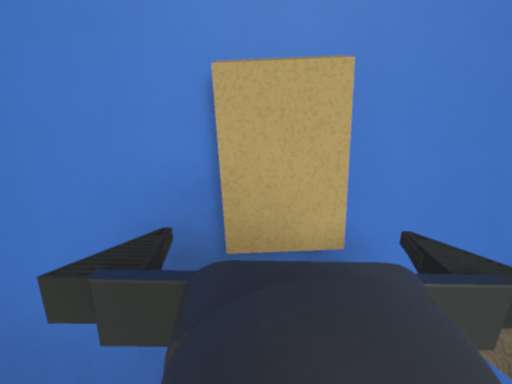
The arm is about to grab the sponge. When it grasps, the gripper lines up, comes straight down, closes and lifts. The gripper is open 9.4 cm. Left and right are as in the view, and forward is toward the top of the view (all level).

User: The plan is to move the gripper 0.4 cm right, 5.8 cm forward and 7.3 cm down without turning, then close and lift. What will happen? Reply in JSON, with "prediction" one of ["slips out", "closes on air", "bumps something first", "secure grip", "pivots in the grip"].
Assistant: {"prediction": "secure grip"}

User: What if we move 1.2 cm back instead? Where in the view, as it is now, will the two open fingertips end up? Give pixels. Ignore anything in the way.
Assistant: (175, 259) and (395, 262)

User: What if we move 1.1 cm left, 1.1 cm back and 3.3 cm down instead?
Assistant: (166, 221) and (352, 224)

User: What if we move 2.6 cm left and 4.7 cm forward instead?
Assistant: (89, 119) and (347, 125)

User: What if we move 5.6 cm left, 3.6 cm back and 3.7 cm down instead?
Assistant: (88, 260) and (262, 262)

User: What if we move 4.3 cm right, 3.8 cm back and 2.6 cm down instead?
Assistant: (272, 273) and (452, 275)

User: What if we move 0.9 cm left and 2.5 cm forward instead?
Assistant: (144, 176) and (387, 181)

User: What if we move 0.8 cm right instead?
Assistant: (192, 233) and (419, 237)

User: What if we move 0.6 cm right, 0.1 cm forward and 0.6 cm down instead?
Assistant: (190, 225) and (409, 229)
